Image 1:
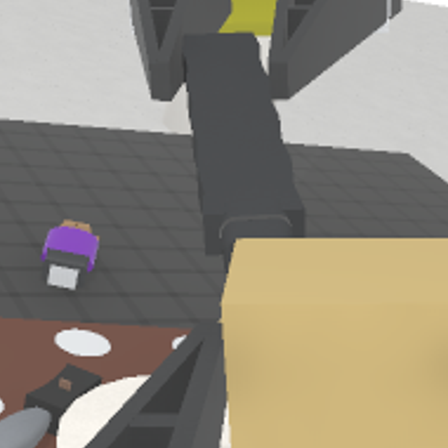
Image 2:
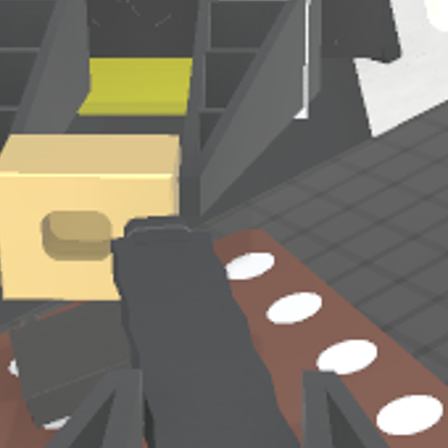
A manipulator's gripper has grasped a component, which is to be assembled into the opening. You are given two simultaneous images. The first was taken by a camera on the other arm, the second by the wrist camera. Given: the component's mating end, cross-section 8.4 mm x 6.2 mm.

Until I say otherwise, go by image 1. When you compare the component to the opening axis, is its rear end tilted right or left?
Left

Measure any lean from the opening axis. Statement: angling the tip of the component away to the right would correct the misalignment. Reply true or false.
false

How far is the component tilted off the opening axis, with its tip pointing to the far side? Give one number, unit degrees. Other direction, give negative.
3

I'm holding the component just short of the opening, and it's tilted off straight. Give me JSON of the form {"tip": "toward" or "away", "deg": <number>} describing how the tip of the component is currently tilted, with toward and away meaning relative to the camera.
{"tip": "away", "deg": 3}

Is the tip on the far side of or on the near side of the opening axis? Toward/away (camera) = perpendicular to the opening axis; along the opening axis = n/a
Near side

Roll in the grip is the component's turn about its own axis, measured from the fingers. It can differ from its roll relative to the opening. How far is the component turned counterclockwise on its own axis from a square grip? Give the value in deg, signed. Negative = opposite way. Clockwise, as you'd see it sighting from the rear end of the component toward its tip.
1

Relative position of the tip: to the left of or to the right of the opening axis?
Left

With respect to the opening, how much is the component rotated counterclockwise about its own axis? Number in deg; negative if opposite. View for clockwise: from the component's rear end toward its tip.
1
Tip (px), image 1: (260, 261)
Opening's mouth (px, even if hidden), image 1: (355, 307)
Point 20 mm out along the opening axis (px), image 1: (357, 235)
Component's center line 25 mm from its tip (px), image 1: (242, 170)
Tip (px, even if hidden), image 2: (156, 238)
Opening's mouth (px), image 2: (77, 236)
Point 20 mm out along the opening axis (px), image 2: (57, 300)
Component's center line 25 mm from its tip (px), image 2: (177, 308)
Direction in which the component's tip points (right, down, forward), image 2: [-0.15, -0.42, 0.90]
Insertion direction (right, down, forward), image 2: [0.02, -0.49, 0.87]
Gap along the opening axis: 7 mm
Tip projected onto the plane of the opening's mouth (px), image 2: (159, 218)
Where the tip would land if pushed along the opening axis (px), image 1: (255, 286)

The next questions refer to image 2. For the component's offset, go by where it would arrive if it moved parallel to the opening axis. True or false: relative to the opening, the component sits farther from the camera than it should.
False

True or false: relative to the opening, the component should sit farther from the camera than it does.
True
